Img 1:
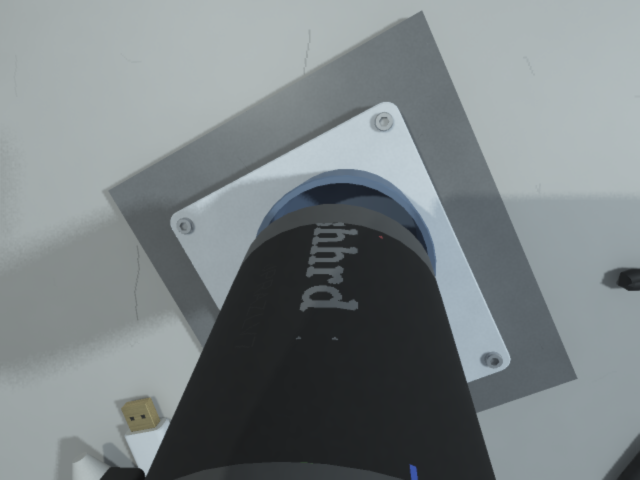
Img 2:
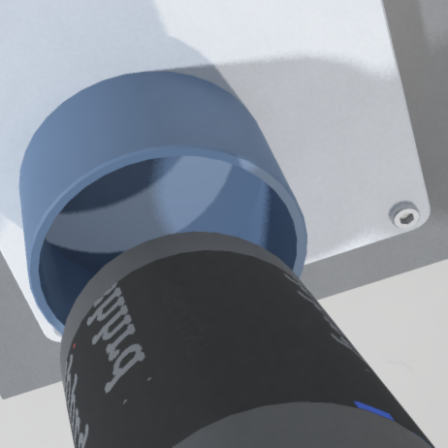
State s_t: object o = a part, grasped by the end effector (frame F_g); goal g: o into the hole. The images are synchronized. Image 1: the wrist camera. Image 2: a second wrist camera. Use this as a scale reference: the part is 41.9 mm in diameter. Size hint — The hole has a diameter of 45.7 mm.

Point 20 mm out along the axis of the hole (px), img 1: (336, 296)
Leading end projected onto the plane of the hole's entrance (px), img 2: (166, 272)
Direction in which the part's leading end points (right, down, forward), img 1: [0.08, -0.51, 0.86]
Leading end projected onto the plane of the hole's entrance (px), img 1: (341, 261)
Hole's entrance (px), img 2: (167, 263)
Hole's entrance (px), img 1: (341, 268)
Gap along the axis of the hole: 18.8 mm

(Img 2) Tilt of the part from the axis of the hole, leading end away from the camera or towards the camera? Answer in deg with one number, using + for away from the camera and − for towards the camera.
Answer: 16

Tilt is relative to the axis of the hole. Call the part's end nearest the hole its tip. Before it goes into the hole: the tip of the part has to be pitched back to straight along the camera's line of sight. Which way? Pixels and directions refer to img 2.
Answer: Toward the lens
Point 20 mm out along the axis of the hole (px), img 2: (191, 344)

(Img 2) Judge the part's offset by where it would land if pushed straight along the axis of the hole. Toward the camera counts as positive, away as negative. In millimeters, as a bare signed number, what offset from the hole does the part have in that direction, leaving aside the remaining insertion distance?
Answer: -1.9

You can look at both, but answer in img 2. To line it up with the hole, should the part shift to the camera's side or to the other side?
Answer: the camera's side
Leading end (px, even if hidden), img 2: (187, 348)
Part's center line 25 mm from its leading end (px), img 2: (228, 436)
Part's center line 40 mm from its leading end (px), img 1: (323, 467)
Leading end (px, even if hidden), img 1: (336, 285)

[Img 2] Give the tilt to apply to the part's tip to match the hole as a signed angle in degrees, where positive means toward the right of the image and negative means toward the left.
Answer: +5°

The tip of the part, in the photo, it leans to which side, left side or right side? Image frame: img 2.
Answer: left

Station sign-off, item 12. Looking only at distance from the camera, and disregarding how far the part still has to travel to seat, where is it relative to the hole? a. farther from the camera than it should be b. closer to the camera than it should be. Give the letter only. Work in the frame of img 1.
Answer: b

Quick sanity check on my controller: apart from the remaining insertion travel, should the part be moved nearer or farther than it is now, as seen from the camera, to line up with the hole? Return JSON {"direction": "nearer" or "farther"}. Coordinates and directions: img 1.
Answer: {"direction": "farther"}
